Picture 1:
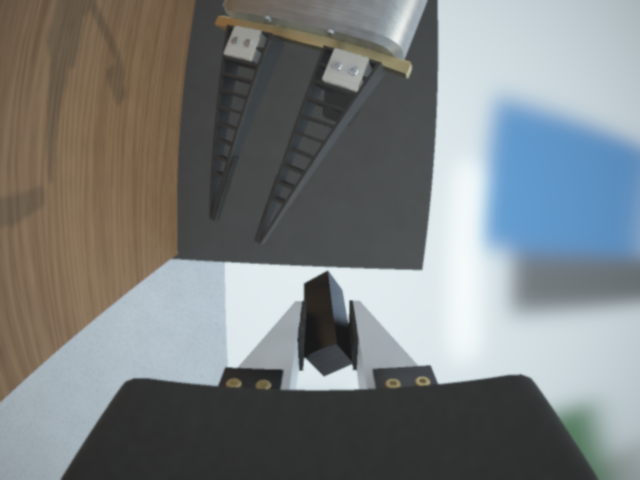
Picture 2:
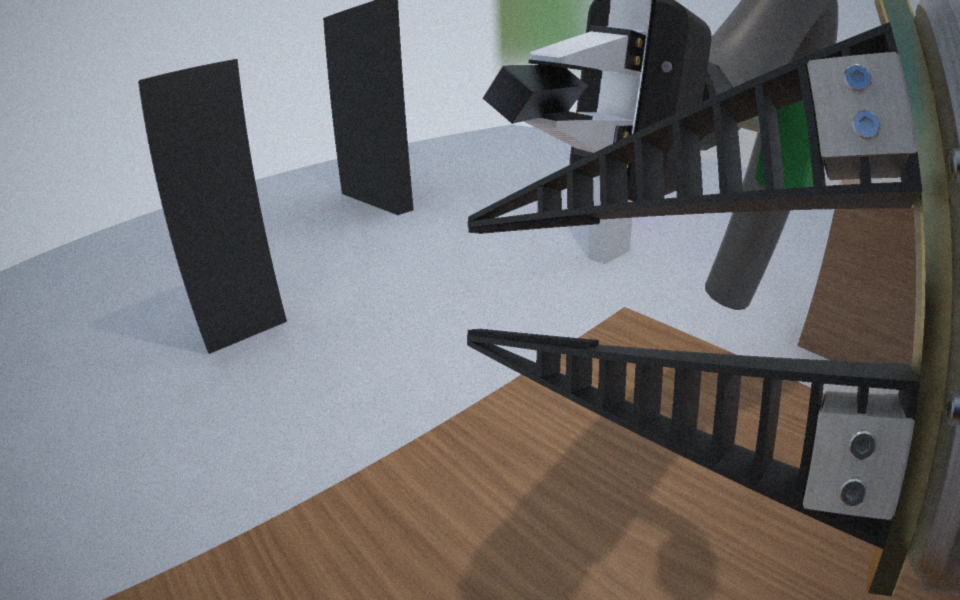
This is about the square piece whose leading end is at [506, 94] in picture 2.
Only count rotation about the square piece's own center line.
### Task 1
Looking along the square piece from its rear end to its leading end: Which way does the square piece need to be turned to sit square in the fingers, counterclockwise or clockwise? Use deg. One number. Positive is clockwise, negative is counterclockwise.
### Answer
30.7
